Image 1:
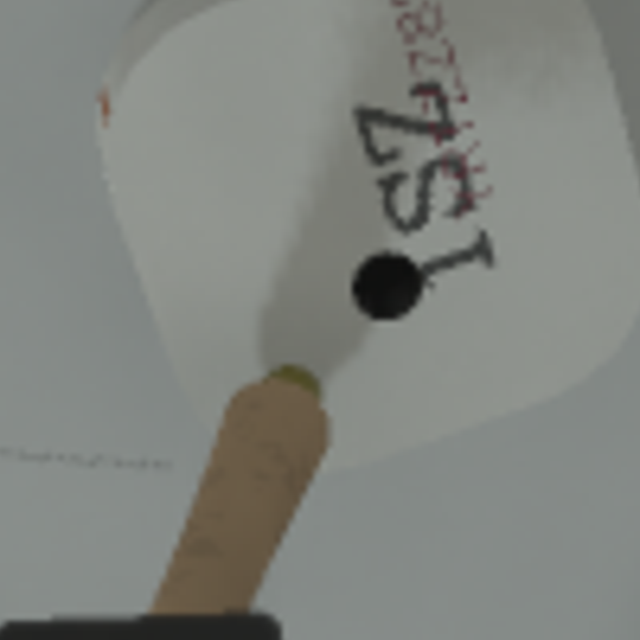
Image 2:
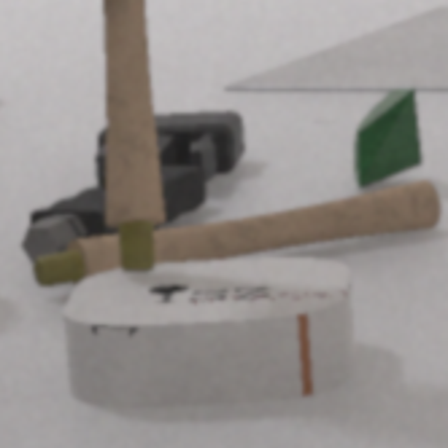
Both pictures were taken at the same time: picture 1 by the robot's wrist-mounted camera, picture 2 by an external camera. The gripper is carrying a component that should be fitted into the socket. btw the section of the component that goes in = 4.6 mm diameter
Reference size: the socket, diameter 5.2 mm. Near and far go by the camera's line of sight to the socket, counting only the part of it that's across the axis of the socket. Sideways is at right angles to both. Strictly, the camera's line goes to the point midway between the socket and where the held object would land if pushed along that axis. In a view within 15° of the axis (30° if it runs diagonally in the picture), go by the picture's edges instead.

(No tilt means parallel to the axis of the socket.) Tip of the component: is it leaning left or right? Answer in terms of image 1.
Right.

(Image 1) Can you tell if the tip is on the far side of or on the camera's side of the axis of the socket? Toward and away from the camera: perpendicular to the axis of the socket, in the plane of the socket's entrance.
Far side

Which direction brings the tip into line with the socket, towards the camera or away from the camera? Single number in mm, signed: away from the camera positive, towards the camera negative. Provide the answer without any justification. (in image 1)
-3.9
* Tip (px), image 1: [293, 389]
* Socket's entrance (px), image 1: [387, 286]
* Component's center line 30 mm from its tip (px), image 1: [205, 596]
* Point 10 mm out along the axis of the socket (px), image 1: [410, 329]
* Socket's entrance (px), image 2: [168, 289]
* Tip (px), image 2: [138, 270]
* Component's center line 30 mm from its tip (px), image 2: [126, 43]
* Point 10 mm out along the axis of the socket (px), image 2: [162, 212]
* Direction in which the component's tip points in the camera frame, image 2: [0.06, 1.00, -0.06]
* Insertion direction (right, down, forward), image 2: [0.06, 0.96, 0.26]
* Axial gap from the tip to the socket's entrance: 0.8 mm
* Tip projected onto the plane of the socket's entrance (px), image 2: [138, 276]
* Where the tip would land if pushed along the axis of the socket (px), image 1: [292, 386]

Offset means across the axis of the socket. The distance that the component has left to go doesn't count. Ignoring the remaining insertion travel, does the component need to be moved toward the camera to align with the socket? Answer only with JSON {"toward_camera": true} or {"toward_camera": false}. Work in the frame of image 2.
{"toward_camera": true}

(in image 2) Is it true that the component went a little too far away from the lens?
Yes
